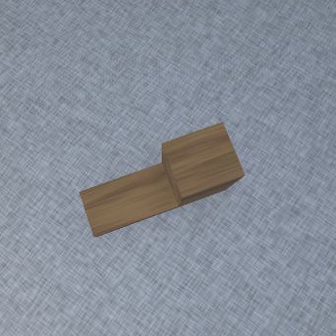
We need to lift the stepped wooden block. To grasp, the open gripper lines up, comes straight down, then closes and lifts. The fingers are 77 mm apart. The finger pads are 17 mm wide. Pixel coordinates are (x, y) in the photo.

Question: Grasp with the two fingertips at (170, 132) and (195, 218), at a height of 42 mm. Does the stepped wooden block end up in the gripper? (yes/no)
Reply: yes
